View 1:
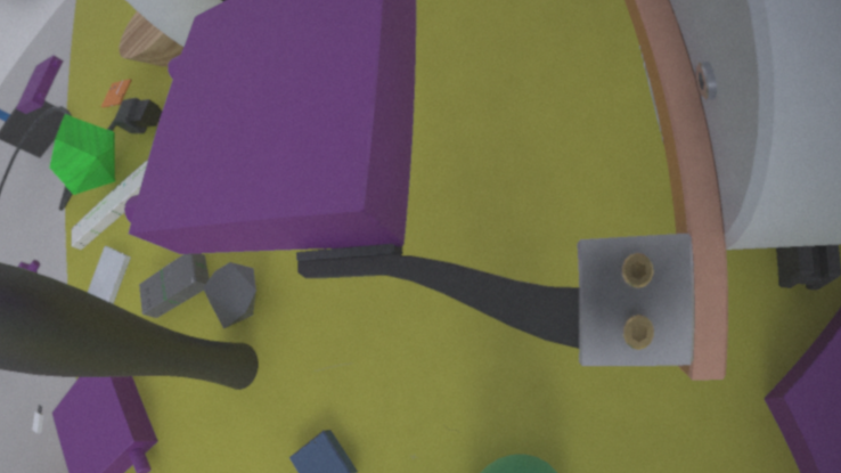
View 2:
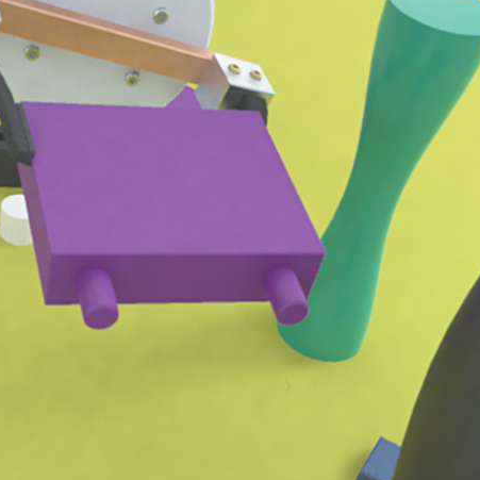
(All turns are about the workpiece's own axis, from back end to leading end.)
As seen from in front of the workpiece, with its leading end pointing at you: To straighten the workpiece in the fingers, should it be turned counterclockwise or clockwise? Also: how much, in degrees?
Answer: clockwise, 14°

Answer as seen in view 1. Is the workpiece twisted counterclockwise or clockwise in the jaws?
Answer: clockwise

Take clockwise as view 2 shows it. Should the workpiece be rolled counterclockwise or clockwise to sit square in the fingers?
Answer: clockwise
